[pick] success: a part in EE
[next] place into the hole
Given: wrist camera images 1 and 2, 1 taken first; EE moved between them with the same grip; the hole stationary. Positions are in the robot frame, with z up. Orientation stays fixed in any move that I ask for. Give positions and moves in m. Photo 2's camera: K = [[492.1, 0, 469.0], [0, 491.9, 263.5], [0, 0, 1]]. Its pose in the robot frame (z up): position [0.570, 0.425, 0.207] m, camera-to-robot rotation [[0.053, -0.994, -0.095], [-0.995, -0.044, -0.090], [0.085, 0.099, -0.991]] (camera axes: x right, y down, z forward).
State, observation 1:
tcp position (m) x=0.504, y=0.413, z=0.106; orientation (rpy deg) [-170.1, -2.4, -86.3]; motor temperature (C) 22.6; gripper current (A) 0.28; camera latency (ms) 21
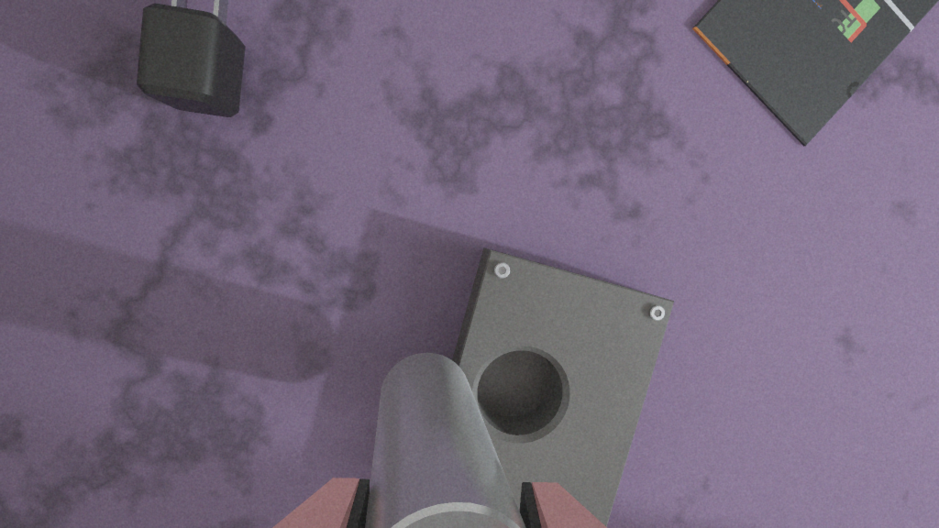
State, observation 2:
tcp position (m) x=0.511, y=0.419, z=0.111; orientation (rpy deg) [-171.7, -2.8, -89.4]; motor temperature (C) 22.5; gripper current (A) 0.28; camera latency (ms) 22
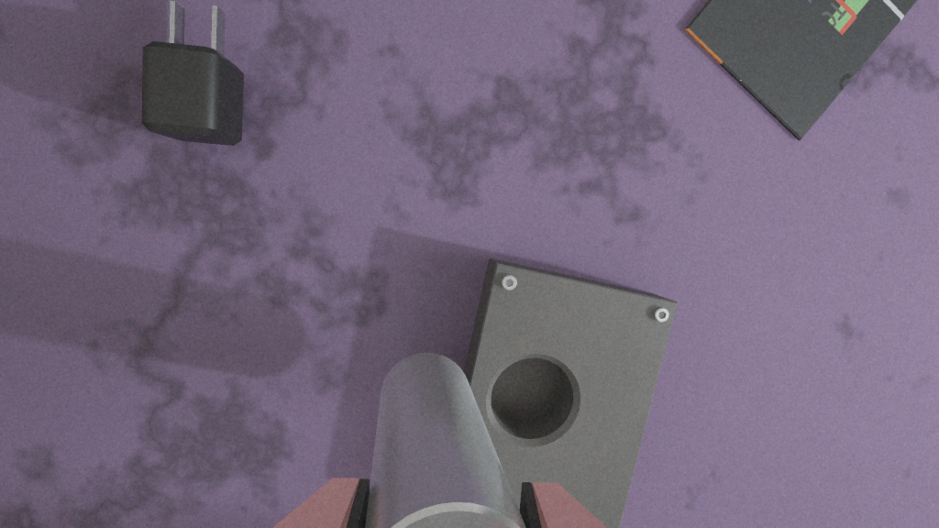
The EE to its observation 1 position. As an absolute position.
x=0.504, y=0.413, z=0.106
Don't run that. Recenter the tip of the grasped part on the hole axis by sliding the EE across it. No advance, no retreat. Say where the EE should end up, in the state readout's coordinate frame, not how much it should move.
x=0.507, y=0.381, z=0.111
